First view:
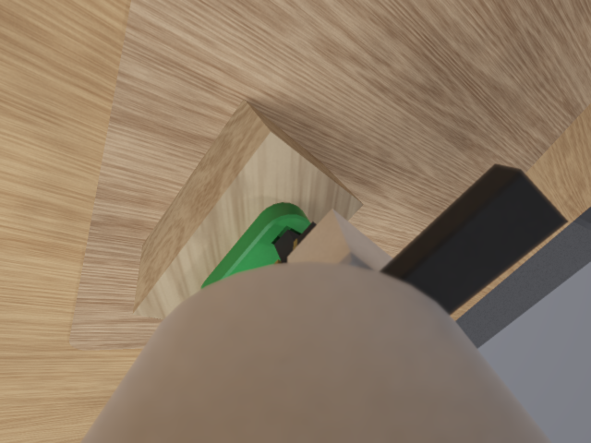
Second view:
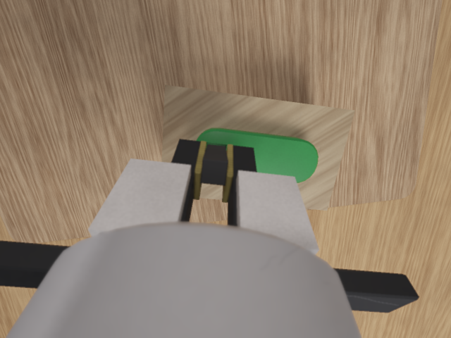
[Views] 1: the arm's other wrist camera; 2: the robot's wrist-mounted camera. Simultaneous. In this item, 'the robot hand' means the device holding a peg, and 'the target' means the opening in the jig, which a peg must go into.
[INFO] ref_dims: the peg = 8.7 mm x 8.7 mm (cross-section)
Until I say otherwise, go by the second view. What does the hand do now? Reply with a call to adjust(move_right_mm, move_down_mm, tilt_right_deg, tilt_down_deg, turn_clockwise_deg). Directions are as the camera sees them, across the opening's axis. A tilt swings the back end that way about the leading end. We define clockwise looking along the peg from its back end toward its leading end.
adjust(0.0, -0.1, 0, 0, 0)

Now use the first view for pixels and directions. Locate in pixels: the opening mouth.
(287, 238)

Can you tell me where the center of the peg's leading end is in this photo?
(288, 240)

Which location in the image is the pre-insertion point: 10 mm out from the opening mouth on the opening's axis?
(295, 255)

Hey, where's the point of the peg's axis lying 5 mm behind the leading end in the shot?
(292, 248)

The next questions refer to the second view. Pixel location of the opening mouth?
(215, 153)

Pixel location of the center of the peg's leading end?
(215, 153)

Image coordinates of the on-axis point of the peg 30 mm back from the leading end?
(214, 170)

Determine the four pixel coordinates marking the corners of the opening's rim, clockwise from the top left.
(206, 142), (226, 144), (224, 164), (204, 161)

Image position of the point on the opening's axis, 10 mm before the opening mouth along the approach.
(215, 157)

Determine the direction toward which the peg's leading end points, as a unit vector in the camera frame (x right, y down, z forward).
[-0.03, -0.27, 0.96]

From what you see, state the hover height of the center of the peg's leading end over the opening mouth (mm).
1.0 mm

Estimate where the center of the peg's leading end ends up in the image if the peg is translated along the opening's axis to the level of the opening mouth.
(215, 153)

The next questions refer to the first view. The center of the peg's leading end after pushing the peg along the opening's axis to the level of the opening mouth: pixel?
(287, 238)
